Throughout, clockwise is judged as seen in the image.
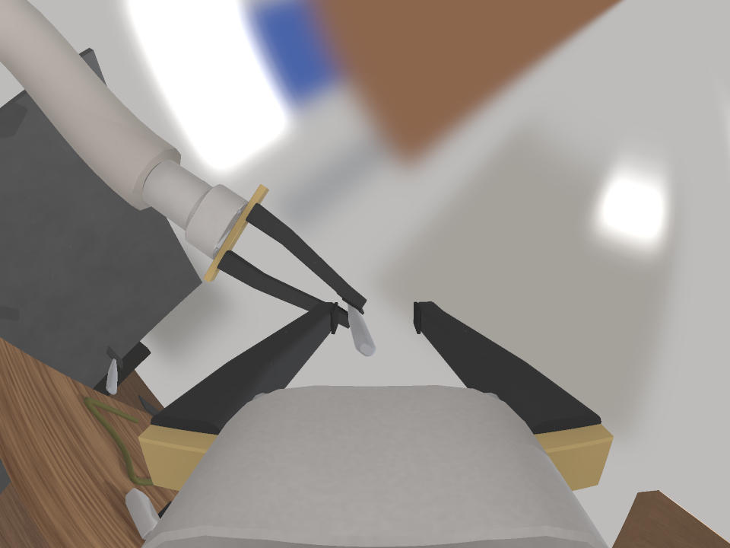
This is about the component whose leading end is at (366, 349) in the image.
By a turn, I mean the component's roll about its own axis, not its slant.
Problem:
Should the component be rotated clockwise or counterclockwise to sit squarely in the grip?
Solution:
counterclockwise
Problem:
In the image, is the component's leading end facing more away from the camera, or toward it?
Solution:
toward
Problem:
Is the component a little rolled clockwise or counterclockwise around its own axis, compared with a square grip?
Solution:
clockwise
